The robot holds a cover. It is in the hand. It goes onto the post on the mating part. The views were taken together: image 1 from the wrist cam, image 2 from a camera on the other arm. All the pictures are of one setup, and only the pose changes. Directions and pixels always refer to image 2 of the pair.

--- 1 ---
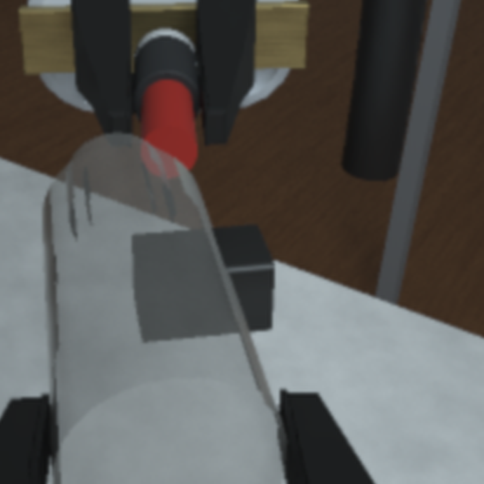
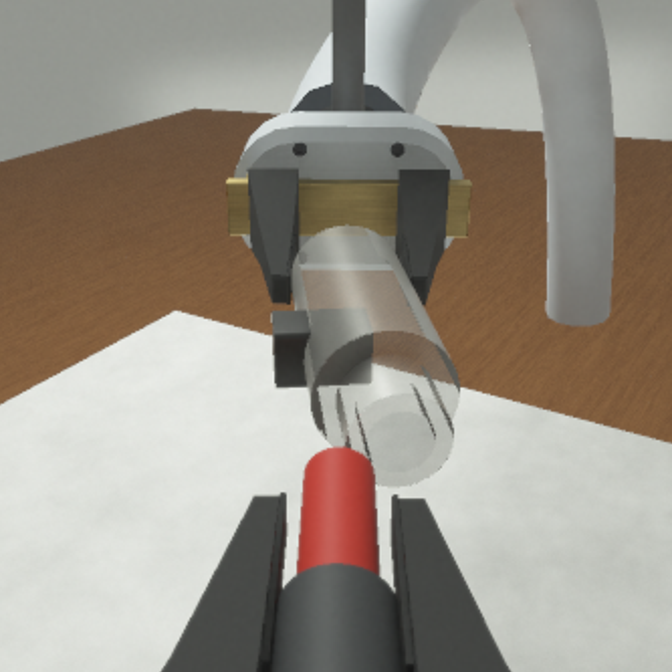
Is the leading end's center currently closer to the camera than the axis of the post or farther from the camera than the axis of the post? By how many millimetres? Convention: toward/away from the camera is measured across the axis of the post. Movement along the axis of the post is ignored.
1 mm farther
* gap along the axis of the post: 11 mm

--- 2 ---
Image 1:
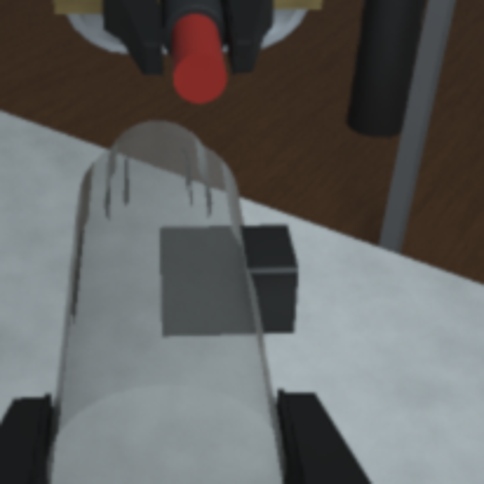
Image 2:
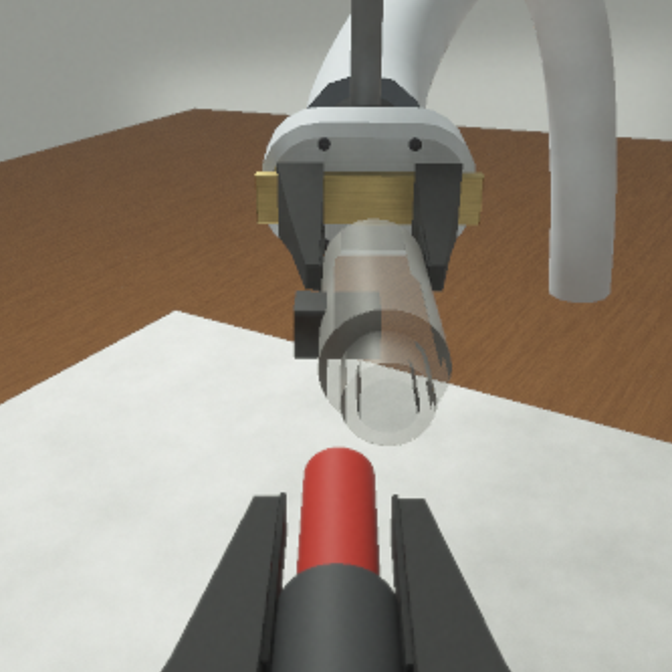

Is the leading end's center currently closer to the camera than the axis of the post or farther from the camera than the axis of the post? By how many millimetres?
7 mm farther
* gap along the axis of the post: 32 mm

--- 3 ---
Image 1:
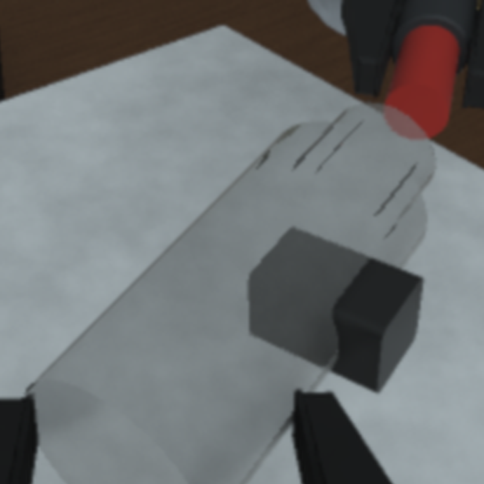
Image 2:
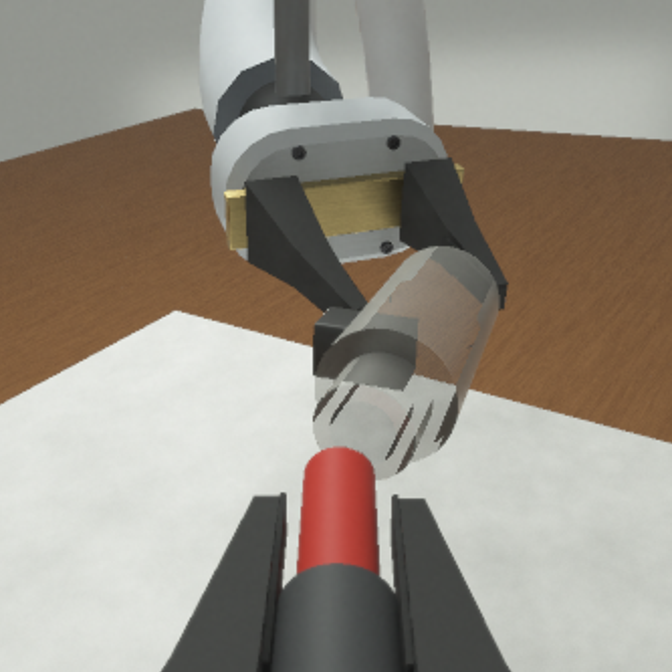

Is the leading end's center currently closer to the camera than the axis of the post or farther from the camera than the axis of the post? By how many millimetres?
1 mm farther
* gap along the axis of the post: 15 mm

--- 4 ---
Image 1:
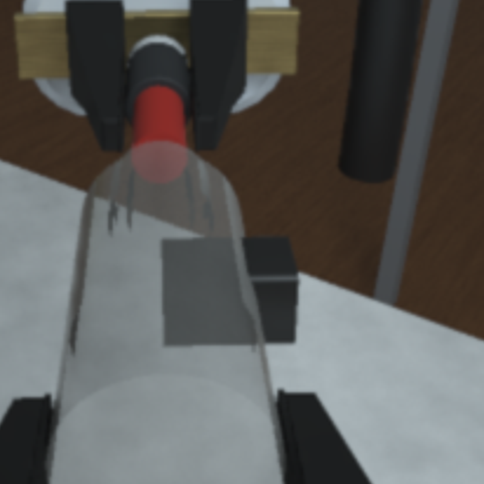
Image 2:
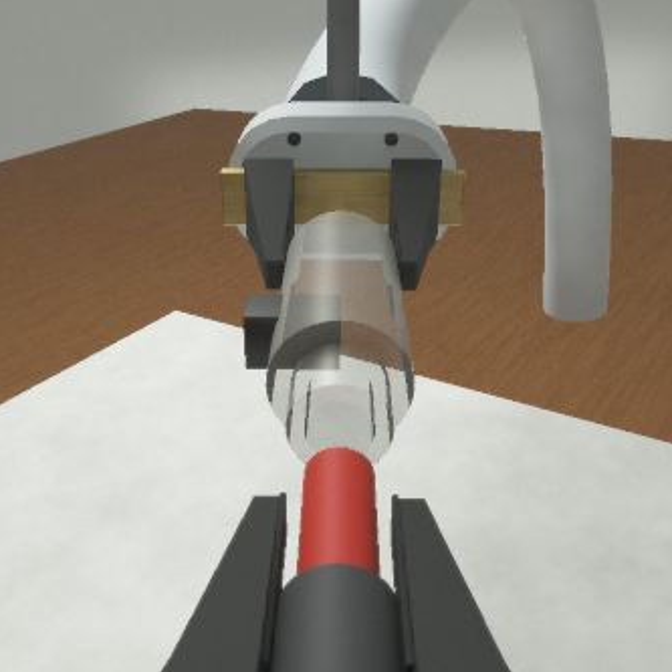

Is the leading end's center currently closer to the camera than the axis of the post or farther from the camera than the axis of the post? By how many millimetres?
0 mm
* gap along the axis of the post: 14 mm

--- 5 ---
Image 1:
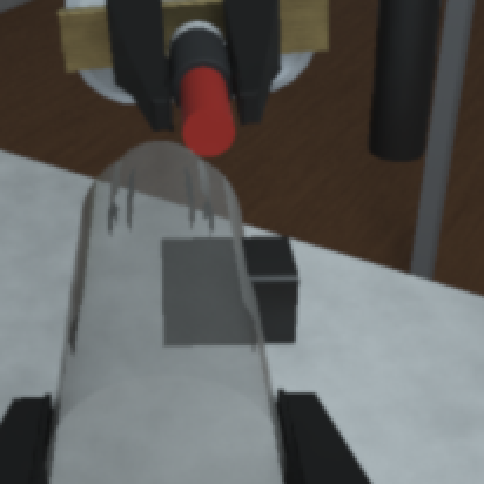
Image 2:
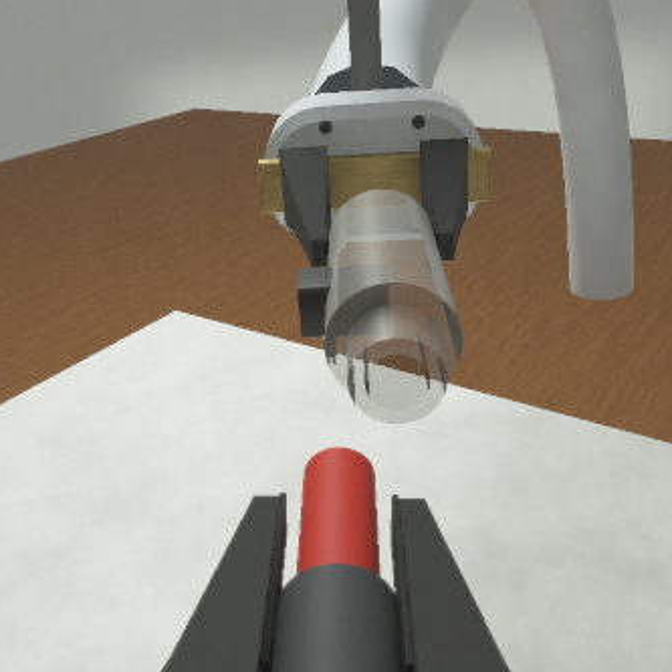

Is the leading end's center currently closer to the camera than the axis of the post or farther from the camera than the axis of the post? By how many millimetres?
1 mm closer
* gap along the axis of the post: 29 mm

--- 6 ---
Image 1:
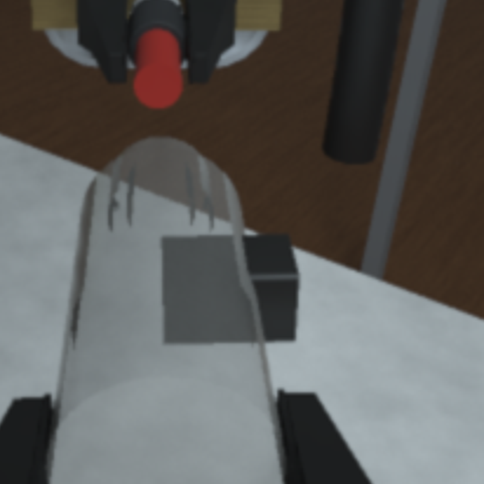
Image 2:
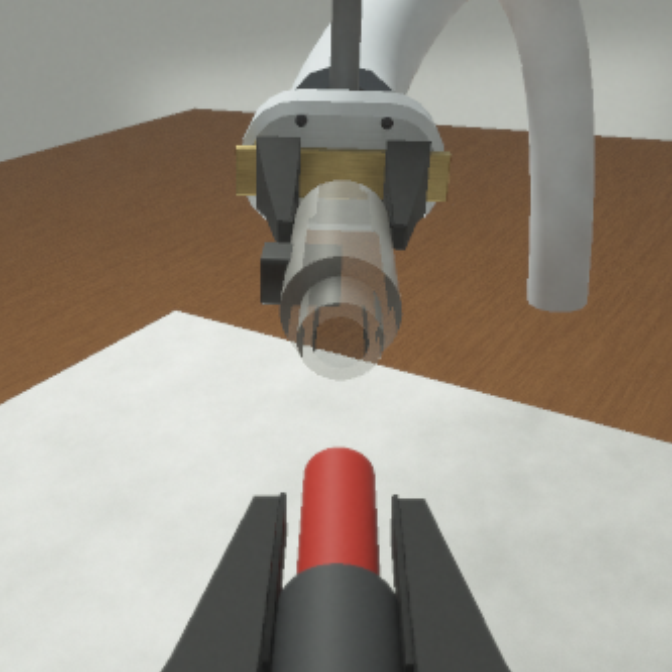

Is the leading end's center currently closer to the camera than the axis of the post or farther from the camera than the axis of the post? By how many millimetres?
2 mm farther
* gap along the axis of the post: 52 mm
